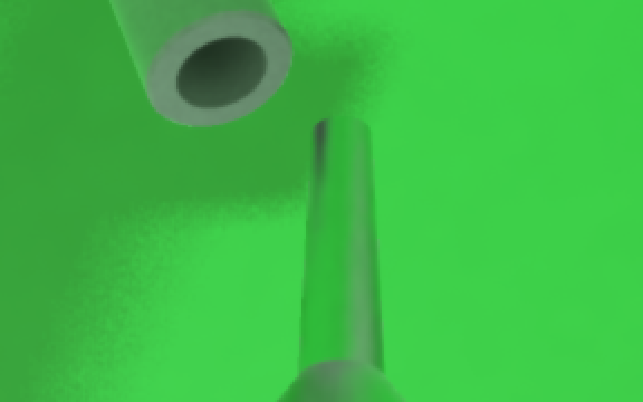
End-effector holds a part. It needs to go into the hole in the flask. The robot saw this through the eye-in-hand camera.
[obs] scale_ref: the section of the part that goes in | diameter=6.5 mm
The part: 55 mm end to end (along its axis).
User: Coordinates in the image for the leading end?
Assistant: (341, 135)
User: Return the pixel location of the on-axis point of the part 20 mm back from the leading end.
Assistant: (341, 341)
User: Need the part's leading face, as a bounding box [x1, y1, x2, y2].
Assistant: [311, 115, 371, 154]
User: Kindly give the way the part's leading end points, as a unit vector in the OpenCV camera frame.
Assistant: [0.00, -0.74, 0.67]
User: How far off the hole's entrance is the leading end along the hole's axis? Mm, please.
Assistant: 8.2 mm
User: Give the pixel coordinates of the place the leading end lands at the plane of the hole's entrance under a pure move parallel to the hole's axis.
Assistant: (308, 71)
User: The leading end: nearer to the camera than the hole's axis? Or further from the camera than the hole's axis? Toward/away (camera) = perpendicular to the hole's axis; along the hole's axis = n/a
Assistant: Further
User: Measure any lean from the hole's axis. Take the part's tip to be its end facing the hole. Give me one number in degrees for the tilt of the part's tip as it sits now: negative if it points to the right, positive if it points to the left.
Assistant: -21°
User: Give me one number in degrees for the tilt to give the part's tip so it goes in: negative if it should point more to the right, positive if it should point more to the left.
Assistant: +21°
